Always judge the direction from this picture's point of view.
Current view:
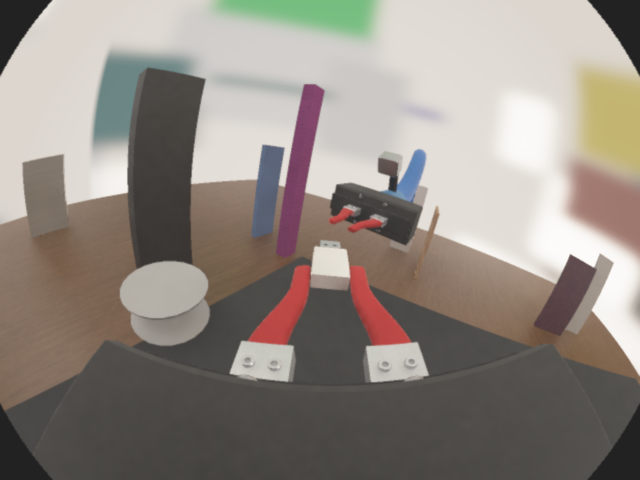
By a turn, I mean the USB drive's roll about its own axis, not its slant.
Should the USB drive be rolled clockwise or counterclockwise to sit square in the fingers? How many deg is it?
Counterclockwise, 6 degrees
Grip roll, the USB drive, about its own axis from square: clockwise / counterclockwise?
Clockwise
